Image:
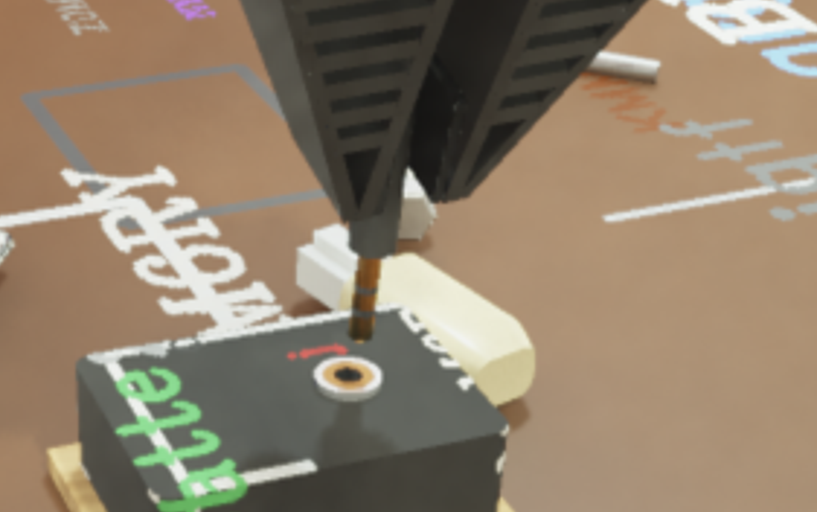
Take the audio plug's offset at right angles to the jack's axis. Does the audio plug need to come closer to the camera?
Yes.

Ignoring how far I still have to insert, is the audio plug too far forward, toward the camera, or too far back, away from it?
It's too far back.

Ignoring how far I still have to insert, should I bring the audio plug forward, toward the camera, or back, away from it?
I should bring it forward.

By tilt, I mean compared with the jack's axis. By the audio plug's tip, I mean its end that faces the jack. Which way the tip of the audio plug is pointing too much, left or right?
It points too much to the left.

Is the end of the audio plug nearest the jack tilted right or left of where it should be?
left

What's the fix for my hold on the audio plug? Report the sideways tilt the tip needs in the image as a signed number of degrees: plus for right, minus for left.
3°

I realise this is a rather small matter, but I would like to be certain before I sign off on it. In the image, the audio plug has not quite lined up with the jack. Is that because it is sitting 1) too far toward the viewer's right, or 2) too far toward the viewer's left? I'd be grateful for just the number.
1

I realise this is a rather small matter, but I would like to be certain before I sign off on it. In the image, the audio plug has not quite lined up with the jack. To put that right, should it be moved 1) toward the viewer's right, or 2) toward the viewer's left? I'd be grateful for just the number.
2

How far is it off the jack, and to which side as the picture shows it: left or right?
1.3 mm to the right
